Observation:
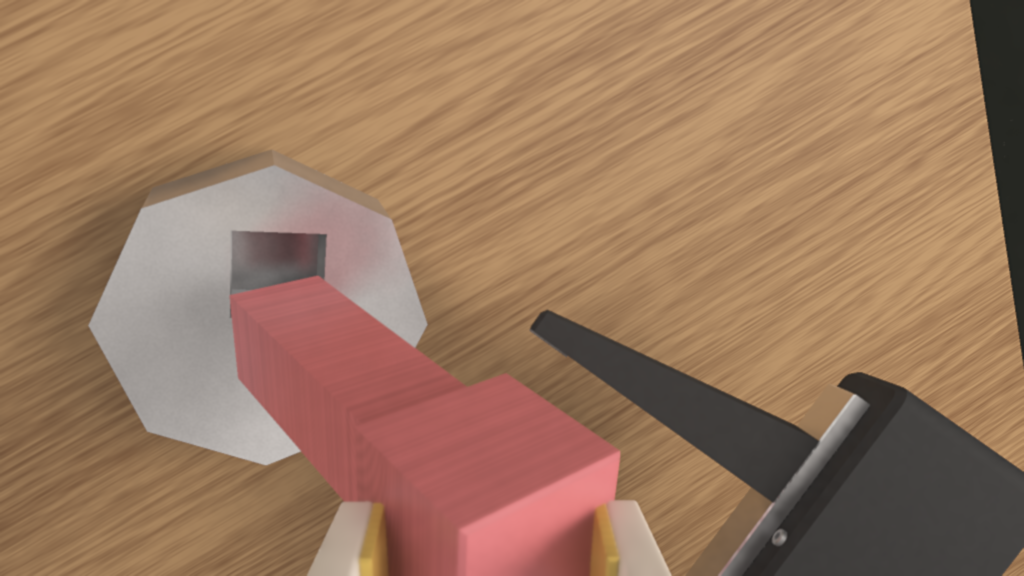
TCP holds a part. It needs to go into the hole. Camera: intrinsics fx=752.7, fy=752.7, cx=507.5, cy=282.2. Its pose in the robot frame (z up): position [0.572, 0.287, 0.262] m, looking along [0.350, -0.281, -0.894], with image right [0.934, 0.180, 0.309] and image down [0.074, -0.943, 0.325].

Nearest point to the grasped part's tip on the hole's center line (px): (280, 292)
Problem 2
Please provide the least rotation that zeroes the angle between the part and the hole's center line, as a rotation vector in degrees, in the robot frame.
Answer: [0, -21, 0]
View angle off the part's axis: 33 degrees
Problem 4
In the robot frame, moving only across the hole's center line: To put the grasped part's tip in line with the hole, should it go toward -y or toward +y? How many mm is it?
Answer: +y, 10.2 mm
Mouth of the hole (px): (278, 276)
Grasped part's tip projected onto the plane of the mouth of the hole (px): (275, 306)
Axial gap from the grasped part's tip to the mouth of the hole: 15.5 mm
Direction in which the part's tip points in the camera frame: [-0.62, -0.34, 0.71]
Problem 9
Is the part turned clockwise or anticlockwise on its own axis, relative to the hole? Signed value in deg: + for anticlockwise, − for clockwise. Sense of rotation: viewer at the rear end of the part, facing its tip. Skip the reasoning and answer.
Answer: 6
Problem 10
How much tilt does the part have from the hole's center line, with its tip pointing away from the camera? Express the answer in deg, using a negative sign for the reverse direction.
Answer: -5
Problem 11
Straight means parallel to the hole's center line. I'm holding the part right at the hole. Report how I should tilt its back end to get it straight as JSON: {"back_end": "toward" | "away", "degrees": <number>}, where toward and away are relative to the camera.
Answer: {"back_end": "toward", "degrees": 5}
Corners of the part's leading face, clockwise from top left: (232, 296), (313, 278), (316, 350), (240, 371)
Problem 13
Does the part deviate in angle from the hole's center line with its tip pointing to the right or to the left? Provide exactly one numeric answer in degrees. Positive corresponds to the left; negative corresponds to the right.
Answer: 21
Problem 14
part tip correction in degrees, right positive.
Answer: 21
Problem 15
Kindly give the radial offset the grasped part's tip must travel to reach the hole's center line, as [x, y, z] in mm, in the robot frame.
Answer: [0.0, 10.2, 0.0]
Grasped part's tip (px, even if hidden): (276, 324)
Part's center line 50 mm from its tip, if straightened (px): (284, 403)
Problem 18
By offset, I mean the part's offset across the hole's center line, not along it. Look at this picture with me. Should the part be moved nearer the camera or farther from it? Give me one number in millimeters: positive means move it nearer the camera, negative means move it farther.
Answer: +10.1 mm
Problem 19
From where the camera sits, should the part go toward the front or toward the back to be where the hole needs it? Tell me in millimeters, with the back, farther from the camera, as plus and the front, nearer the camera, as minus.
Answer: -10.1 mm
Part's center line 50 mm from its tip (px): (357, 400)
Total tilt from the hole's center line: 21 degrees
